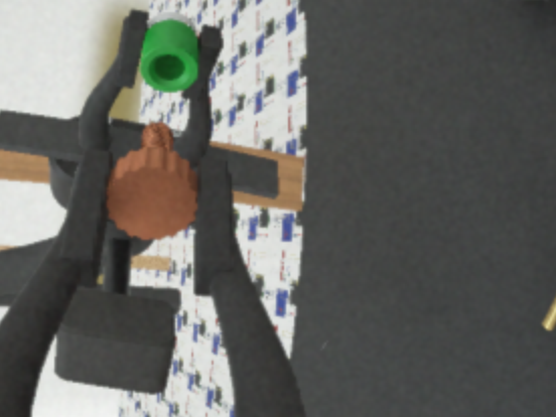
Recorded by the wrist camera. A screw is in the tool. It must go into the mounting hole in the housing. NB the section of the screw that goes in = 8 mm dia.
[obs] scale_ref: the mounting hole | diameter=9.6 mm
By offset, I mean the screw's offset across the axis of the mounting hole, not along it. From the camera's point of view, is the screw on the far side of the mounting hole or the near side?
The far side
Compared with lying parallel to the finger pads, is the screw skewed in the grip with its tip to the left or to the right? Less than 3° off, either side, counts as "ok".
ok
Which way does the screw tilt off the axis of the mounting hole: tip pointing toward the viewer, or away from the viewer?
Away
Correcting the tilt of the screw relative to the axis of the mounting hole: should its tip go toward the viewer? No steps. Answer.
Yes
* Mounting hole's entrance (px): (169, 70)
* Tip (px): (157, 134)
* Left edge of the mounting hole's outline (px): (153, 69)
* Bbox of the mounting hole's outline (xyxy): [153, 57, 185, 83]
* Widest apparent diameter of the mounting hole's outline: 32 px
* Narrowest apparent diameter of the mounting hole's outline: 26 px
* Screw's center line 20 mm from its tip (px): (154, 176)
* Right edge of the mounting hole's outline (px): (185, 71)
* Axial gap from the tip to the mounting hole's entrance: 27.8 mm
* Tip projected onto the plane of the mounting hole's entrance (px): (162, 74)
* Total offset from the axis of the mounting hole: 2.5 mm
